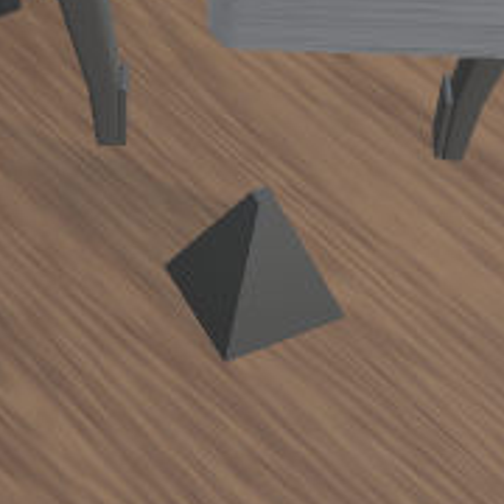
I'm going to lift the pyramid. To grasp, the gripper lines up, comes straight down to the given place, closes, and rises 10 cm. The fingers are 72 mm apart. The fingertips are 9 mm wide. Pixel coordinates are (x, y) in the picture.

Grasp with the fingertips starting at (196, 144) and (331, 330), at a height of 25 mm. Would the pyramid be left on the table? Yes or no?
No
